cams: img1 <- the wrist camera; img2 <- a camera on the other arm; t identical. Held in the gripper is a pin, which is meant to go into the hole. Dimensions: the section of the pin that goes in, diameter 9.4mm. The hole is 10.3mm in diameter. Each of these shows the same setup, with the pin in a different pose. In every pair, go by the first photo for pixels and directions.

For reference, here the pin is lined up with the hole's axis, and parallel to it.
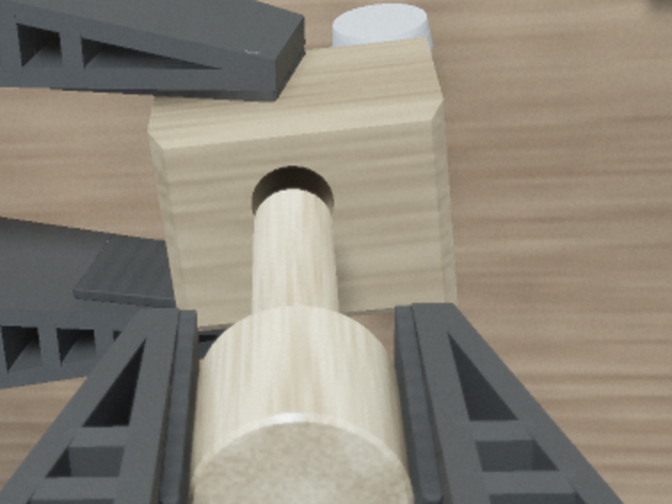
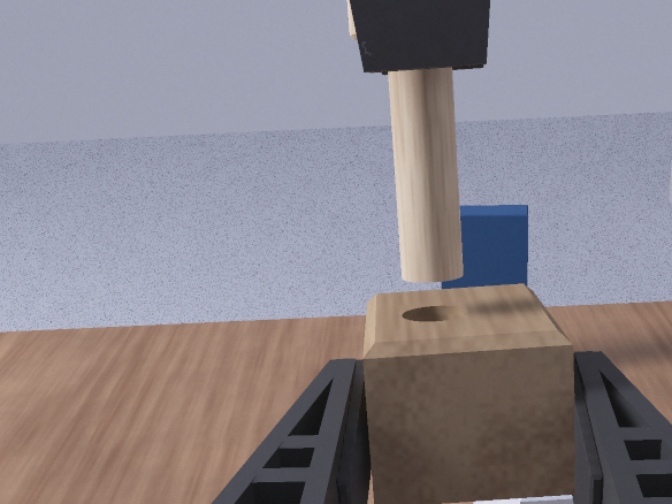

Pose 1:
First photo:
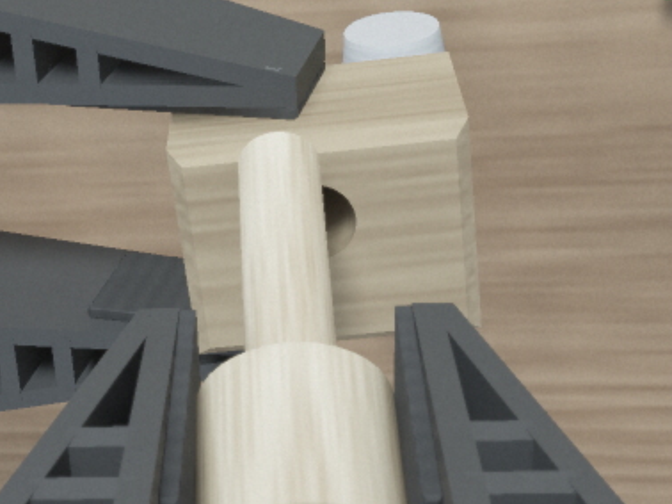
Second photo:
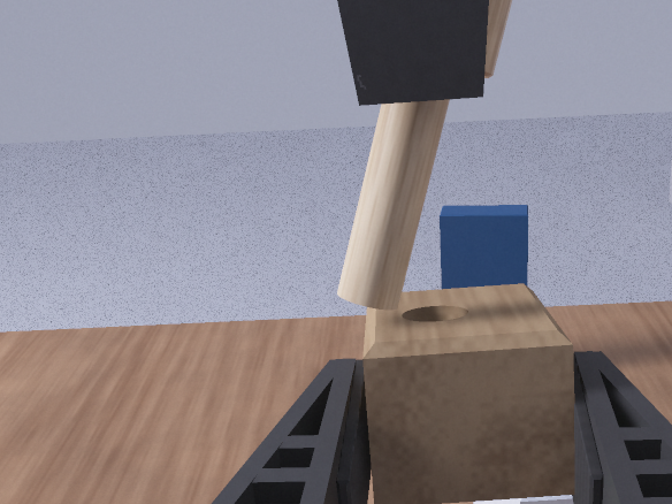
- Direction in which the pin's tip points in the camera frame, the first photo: [-0.01, -0.69, 0.72]
